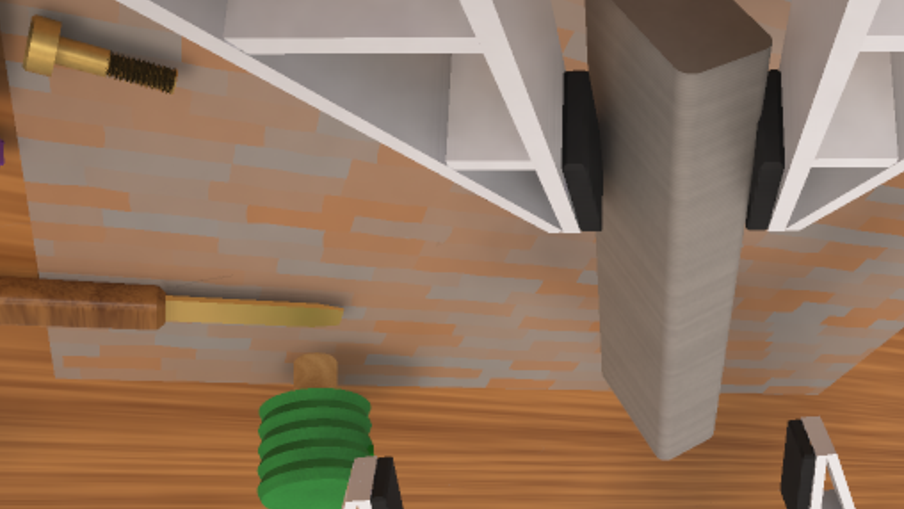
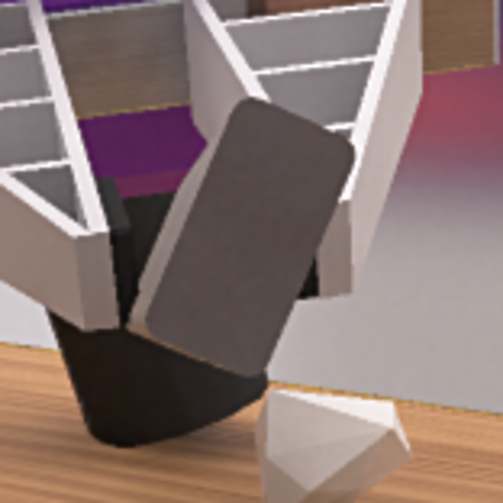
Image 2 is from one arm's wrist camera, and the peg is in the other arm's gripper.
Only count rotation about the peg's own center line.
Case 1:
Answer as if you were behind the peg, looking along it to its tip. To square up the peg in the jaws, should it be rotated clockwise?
Yes

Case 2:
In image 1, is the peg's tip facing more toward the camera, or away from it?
Away
